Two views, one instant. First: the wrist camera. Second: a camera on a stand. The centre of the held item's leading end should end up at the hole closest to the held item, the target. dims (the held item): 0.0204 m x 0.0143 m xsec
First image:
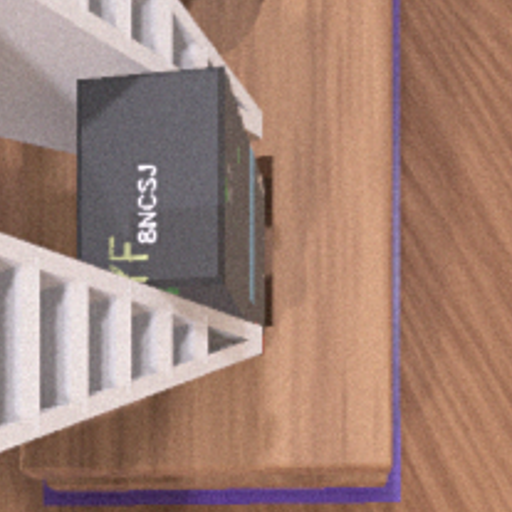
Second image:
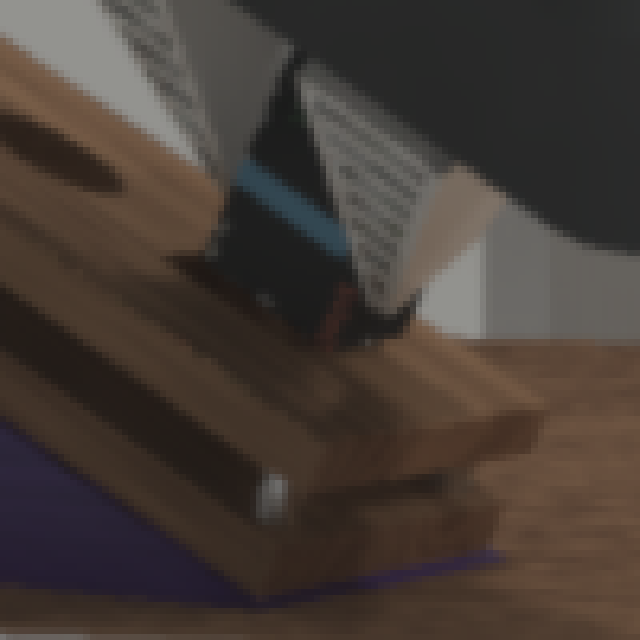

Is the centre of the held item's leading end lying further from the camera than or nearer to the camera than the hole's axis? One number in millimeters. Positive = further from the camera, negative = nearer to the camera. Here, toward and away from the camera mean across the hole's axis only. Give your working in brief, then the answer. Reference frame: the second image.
The second image: tip at (300, 301), hole at (264, 297)
The first image: tip at (206, 275), hole at (210, 243)
Let g be the gap along the axis, d the offset away from the second image's camera, and s the offset to the right in the second image
s ≈ 3.9 mm
In the second image it looks 1.2 mm out along the axis: 0.94 g + 0.34 d = 1.2
In the first image it looks -1.7 mm across the axis (right is positive): 0.98 d + 0.21 s = -1.7
Solving: g = 2.2 mm, d = -2.6 mm
So: -2.6
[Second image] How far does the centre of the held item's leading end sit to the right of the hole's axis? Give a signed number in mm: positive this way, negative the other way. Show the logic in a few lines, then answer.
Tip at (300, 301), hole at (264, 297)
Gap along the axis ≈ 2.2 mm
Pushed straight in, it lands at (293, 318)
Its miss has a component of 34.3 px to the right
Scale that way ≈ 8.73 px/mm
Offset = 34.3 / 8.73 = 3.9 mm
So: +3.9
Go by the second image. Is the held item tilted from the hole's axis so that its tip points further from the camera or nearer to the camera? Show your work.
If it were straight, the held item would be seen about 70° from end-on
It's seen about 67° from end-on
Its back end leans 70 - 67 = 3° nearer to the camera, so its tip points further from the camera
So: Further
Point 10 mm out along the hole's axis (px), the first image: (201, 214)
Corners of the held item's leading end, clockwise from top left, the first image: (154, 201), (259, 193), (259, 351), (154, 355)
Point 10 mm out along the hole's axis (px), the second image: (297, 221)
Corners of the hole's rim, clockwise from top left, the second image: (158, 256), (235, 246), (371, 338), (295, 350)
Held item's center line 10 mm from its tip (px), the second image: (333, 226)
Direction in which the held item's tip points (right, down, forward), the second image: [-0.35, 0.81, 0.48]
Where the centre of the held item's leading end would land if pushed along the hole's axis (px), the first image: (208, 281)
